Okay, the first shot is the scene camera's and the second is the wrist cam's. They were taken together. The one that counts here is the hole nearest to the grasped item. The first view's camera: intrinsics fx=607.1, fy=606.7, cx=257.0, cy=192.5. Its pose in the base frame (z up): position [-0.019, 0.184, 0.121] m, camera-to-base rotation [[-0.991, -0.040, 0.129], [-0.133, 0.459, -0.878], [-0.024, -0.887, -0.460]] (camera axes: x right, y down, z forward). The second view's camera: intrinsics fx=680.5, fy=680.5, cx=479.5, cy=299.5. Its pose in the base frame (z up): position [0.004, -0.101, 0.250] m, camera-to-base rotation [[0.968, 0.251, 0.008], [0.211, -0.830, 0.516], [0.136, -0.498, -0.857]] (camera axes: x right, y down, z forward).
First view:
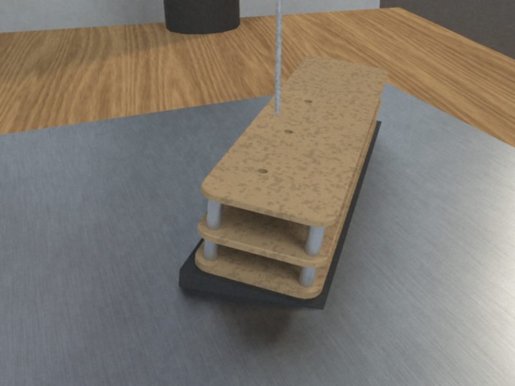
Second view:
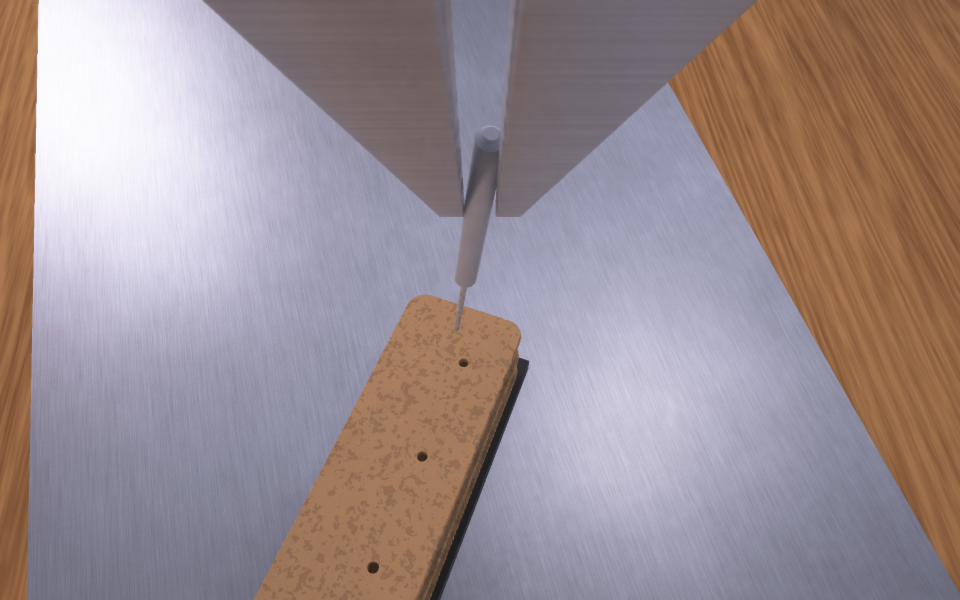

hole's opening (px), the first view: [262, 171]
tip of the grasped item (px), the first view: [277, 117]
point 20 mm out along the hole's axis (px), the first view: [270, 115]
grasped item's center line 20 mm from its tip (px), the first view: [278, 53]
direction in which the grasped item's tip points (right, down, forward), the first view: [-0.01, 0.93, 0.36]
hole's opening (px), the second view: [463, 362]
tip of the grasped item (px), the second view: [456, 331]
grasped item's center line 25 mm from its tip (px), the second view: [461, 300]
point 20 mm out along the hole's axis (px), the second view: [462, 333]
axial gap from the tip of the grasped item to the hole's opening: 20.1 mm
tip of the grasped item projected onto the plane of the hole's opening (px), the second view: [457, 360]
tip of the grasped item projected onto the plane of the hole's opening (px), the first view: [269, 172]

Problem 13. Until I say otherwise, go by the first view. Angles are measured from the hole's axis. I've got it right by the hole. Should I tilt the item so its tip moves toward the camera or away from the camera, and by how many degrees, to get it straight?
Tip away from the camera, 9°

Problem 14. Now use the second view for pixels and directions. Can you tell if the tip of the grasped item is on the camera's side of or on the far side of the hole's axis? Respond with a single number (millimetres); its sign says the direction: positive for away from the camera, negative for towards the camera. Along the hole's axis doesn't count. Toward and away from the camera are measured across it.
1.1

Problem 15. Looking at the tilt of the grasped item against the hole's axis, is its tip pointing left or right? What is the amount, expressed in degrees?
5 degrees left

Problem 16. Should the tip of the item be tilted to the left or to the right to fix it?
The tip should be tilted to the right.
